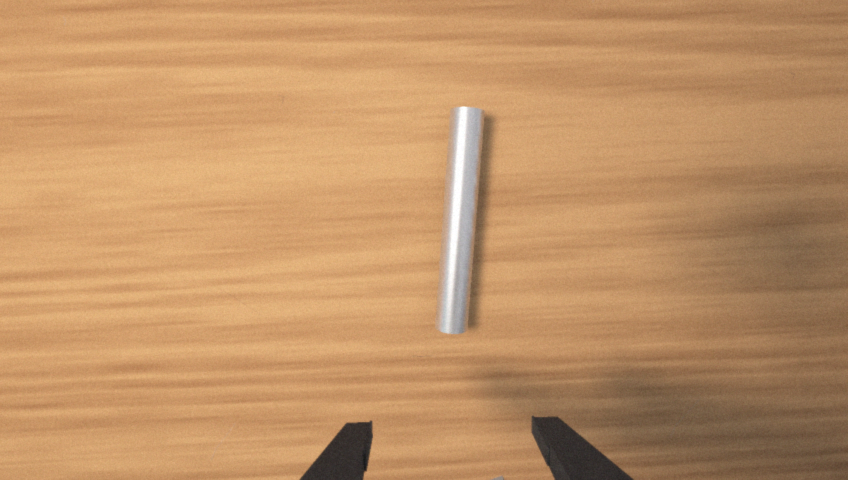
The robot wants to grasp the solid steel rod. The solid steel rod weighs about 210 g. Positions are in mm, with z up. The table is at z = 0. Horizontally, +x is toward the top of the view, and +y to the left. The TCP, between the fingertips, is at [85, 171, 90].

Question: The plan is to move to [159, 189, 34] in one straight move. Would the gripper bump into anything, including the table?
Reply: No

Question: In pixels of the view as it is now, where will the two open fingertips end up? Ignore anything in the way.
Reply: [344, 205] and [463, 202]

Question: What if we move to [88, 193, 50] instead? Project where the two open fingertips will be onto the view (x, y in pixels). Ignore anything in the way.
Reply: [332, 369] and [456, 365]

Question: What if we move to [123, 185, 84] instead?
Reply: [332, 316] and [489, 312]

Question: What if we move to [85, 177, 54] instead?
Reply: [368, 379] and [494, 375]

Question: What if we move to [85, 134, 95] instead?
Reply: [485, 435] and [648, 431]

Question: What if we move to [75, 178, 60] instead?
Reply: [365, 409] and [495, 405]

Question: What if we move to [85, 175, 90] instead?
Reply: [360, 428] and [519, 424]

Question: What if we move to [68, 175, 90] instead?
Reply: [363, 476] and [520, 471]

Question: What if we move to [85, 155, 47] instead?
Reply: [420, 371] and [541, 368]
